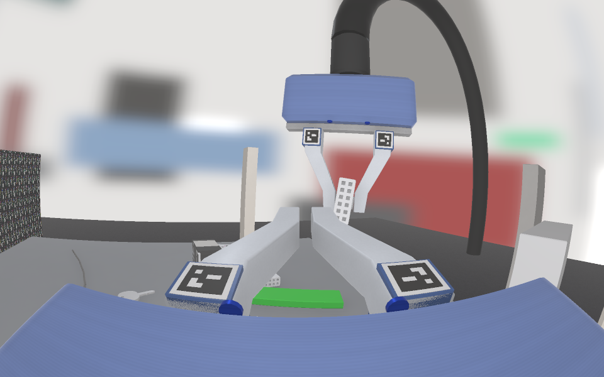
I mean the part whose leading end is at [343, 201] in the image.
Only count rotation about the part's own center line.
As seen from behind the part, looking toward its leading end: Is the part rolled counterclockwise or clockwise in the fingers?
counterclockwise
